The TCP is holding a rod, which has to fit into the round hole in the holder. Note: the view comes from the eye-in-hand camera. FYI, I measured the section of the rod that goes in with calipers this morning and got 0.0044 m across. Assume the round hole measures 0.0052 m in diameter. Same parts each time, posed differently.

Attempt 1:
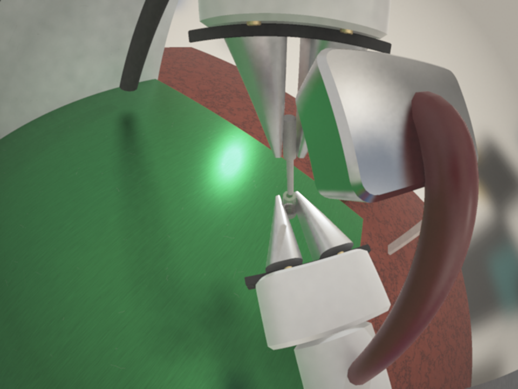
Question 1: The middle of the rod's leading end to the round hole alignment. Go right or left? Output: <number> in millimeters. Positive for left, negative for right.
1

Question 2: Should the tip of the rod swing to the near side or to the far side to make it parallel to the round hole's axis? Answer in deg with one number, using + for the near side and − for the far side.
4

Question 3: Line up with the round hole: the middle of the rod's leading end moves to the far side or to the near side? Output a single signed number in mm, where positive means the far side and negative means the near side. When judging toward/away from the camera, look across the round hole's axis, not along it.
6
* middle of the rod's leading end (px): (290, 192)
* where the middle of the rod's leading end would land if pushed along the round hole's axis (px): (290, 201)

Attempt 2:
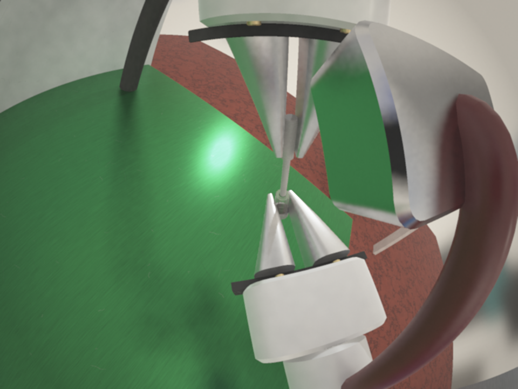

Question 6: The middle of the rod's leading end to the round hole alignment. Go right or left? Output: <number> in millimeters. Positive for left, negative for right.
0

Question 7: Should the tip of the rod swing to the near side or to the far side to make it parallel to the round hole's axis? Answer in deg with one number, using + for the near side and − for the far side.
0

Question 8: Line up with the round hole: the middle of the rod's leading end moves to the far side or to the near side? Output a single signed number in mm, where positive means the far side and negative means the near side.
0
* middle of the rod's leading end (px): (282, 194)
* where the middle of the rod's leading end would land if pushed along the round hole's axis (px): (282, 194)

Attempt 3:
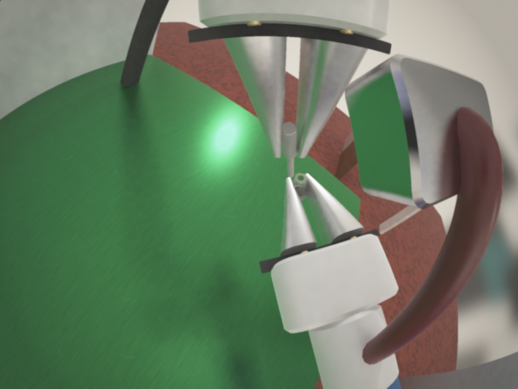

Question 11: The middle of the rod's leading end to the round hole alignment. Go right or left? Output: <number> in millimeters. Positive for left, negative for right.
-8

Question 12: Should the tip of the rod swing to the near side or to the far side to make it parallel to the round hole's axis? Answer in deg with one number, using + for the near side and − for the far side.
18

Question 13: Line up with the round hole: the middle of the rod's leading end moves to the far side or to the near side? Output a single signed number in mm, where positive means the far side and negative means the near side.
2
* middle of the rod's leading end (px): (290, 175)
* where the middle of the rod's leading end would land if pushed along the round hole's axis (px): (290, 178)

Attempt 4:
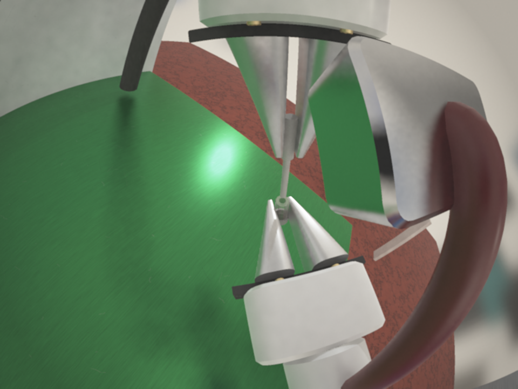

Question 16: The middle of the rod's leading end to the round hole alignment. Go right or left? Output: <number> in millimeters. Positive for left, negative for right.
0

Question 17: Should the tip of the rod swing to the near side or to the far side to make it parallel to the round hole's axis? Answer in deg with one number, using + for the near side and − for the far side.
0

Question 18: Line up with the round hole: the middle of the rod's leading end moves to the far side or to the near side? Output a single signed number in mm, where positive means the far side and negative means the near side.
0
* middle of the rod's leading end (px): (282, 195)
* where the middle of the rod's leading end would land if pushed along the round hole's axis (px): (282, 200)

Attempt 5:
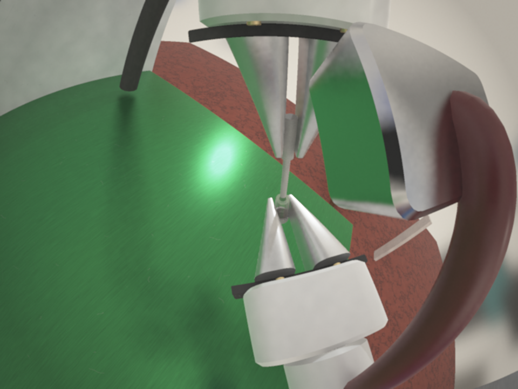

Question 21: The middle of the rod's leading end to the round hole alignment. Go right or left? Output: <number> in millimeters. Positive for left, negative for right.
0

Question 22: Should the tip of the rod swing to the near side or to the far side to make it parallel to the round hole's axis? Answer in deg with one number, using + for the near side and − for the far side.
0

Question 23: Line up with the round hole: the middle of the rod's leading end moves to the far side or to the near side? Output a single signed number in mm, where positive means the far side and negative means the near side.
0
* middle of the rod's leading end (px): (282, 195)
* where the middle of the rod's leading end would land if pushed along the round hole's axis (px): (282, 198)

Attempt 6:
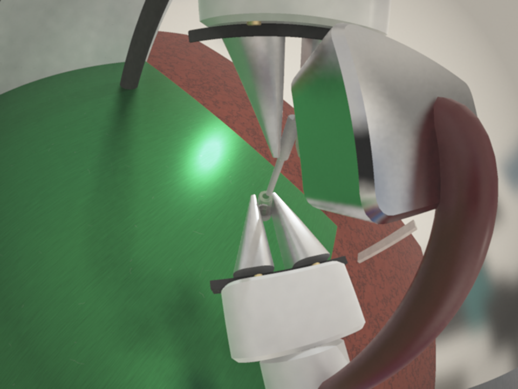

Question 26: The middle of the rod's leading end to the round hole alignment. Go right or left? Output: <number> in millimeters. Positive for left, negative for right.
2

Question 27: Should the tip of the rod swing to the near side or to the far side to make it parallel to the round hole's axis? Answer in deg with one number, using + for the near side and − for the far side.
0

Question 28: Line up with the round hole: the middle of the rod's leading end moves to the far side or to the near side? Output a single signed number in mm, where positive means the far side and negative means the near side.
0
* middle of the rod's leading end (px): (268, 193)
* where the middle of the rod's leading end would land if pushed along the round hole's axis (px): (268, 196)

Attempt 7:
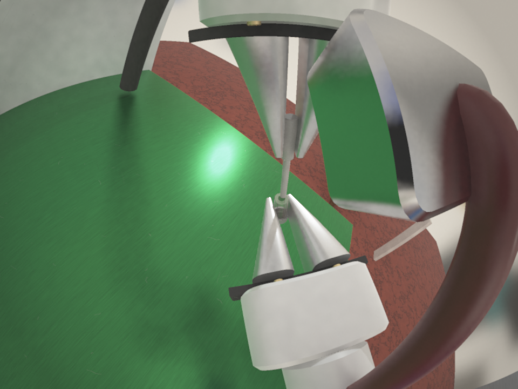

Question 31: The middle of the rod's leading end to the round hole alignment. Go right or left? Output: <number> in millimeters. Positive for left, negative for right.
1

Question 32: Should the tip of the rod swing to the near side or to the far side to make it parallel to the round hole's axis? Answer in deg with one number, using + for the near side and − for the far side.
0

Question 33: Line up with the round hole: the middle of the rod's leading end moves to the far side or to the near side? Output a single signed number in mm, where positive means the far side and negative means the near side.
-2
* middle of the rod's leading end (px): (282, 195)
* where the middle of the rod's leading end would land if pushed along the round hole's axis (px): (282, 196)

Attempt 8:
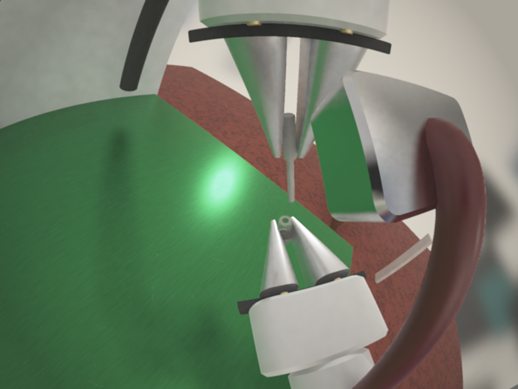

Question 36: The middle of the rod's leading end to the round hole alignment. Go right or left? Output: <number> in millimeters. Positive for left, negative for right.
3

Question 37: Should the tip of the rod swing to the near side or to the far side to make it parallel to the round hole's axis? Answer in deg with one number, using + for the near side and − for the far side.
2

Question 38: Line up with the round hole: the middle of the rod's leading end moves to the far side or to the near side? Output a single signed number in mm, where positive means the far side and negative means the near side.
-1
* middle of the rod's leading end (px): (291, 200)
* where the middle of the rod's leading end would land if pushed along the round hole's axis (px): (288, 219)
